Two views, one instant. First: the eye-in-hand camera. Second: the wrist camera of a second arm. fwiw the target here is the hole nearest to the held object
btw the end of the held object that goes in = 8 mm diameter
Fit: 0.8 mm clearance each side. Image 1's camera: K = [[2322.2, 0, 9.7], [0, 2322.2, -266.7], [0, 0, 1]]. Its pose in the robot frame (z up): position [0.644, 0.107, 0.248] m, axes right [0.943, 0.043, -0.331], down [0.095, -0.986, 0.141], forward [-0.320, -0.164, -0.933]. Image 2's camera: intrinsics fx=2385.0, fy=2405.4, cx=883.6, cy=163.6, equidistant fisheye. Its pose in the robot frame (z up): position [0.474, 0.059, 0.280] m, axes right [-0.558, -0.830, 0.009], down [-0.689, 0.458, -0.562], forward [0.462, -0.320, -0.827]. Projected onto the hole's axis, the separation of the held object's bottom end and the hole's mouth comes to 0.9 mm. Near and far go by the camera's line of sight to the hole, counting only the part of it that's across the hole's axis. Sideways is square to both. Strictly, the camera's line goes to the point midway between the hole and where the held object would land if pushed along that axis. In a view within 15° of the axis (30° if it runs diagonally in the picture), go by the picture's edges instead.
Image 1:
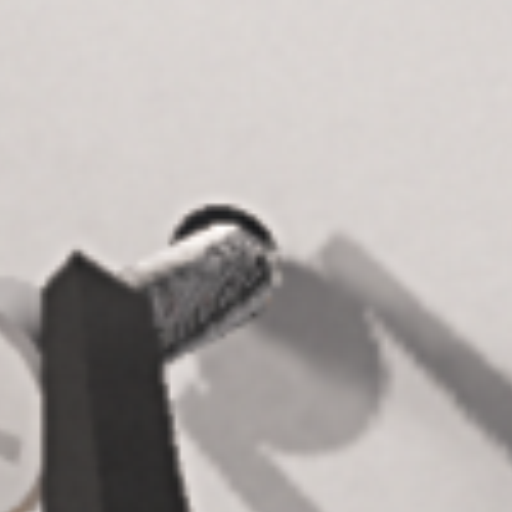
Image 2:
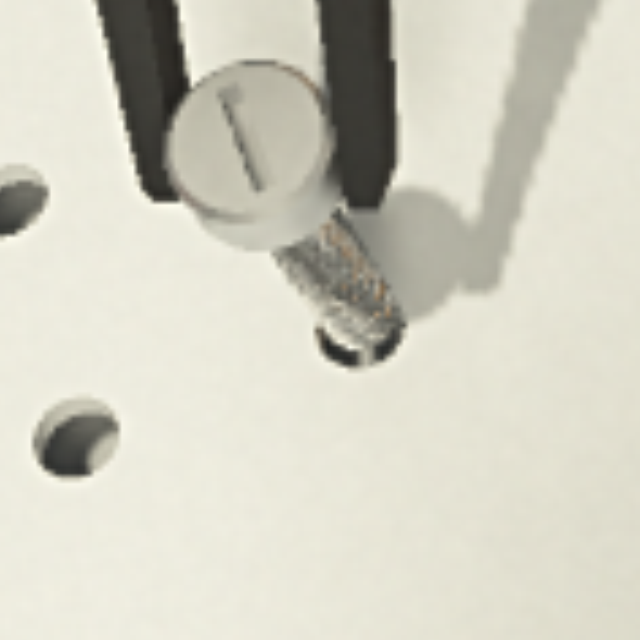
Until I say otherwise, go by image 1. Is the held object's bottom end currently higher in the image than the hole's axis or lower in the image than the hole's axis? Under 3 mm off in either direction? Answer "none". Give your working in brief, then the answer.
Tip at (232, 273), hole at (224, 260)
Gap along the axis ≈ 0.9 mm
Pushed straight in, it lands at (234, 269)
Its miss has a component of 7.7 px toward the bottom of the picture
Scale that way ≈ 11.64 px/mm
Offset = 7.7 / 11.64 = 0.7 mm
Answer: none

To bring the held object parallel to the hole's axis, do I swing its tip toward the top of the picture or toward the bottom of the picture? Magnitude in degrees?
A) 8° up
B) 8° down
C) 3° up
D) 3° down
A

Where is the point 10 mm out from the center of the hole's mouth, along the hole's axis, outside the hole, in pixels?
(193, 305)

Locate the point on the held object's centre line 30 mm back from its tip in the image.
(67, 358)

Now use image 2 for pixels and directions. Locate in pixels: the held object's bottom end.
(360, 314)

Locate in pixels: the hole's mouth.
(360, 328)

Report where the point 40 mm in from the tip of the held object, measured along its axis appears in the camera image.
(264, 166)

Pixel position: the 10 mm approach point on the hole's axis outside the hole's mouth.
(343, 277)

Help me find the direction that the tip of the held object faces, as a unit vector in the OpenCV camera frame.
[0.01, 0.38, 0.93]

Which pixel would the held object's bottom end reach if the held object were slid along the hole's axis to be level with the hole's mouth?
(361, 319)
